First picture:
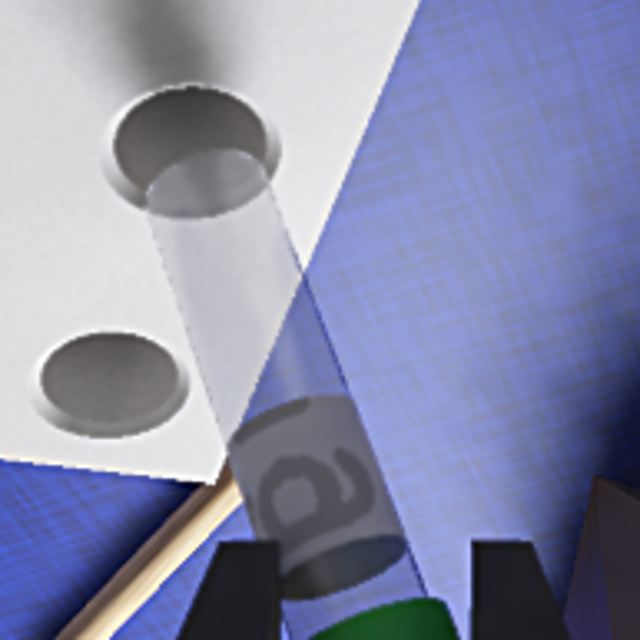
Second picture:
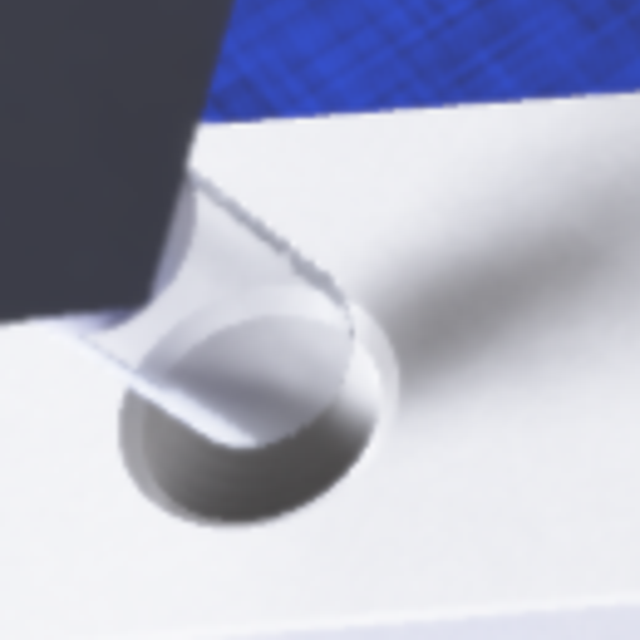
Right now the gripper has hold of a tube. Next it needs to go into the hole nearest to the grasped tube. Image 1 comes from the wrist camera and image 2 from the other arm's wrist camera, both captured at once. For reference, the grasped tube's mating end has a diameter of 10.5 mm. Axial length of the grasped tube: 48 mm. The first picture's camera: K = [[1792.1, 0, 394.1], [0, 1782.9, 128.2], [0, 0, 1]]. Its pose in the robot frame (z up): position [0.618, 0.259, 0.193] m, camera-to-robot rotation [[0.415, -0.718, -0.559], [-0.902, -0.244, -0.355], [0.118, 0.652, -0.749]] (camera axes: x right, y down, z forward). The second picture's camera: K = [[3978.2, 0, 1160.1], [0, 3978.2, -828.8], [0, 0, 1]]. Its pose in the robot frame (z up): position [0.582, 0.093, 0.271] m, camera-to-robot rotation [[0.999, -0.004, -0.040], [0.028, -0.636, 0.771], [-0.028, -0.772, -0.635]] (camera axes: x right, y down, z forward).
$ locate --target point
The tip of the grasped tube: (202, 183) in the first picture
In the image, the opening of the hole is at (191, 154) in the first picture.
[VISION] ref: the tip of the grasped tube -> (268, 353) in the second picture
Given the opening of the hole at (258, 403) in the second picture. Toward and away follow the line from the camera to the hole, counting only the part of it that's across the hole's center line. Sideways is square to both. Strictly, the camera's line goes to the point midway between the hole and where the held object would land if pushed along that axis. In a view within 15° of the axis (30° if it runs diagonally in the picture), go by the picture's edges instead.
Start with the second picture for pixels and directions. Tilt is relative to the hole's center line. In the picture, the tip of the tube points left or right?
right
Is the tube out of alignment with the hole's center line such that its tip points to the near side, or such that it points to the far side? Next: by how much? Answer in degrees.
Far side, 14.1°
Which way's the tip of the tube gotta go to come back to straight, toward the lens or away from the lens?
Toward
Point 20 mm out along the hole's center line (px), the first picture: (199, 323)
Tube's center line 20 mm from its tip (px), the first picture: (277, 389)
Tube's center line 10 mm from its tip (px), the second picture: (199, 304)
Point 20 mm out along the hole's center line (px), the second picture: (193, 186)
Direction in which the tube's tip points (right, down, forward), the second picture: [0.18, 0.51, 0.84]
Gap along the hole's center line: 5.2 mm
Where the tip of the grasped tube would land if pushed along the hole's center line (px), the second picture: (284, 408)
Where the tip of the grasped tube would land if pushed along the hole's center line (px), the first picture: (200, 142)
